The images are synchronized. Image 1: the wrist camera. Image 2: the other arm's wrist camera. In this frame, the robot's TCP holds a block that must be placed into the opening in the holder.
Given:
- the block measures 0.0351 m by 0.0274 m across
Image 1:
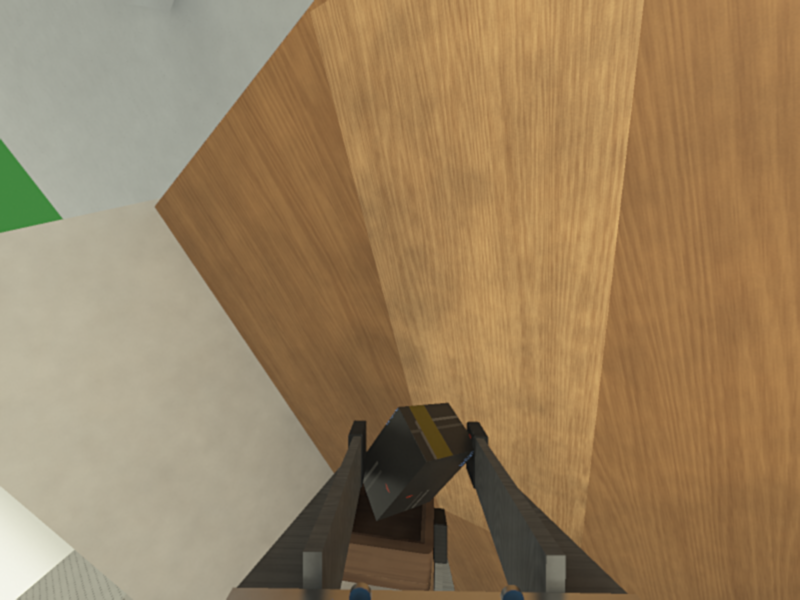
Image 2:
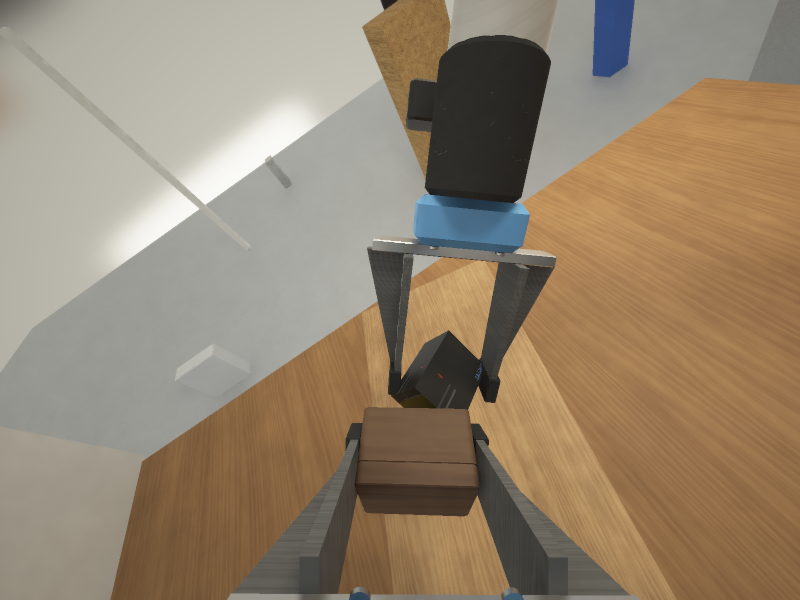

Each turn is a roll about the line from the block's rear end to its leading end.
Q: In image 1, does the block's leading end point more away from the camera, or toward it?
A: Away
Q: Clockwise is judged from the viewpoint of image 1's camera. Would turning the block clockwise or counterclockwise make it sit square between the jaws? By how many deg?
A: Clockwise, 29.6°
